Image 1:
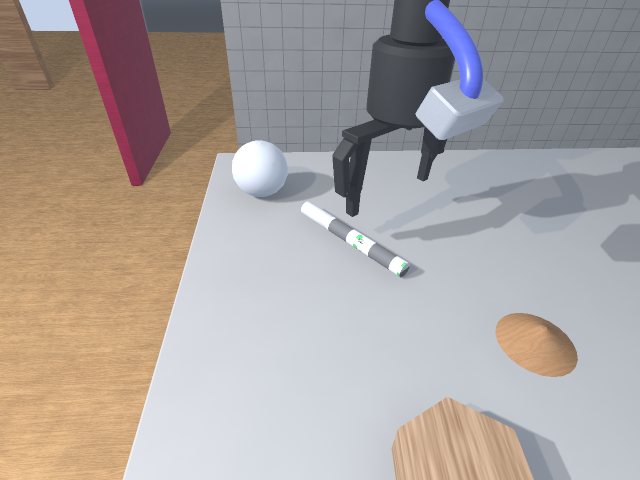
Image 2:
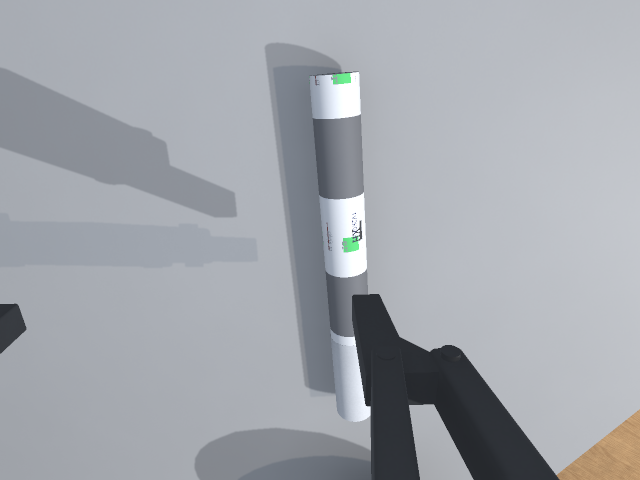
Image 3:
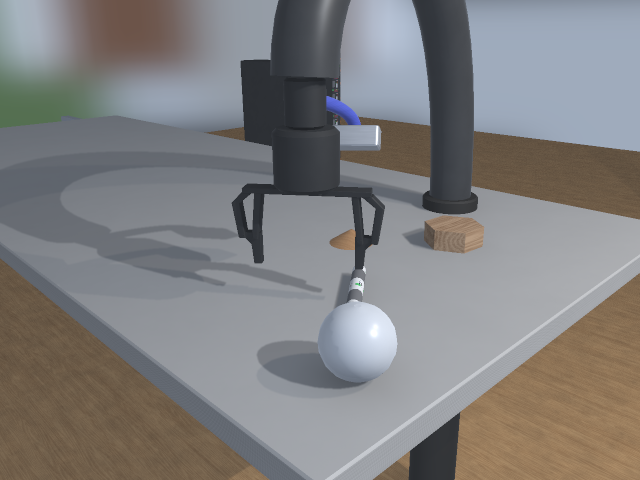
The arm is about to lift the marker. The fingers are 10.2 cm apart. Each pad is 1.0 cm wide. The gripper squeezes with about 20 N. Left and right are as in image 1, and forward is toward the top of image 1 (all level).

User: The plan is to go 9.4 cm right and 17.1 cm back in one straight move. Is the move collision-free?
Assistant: Yes.
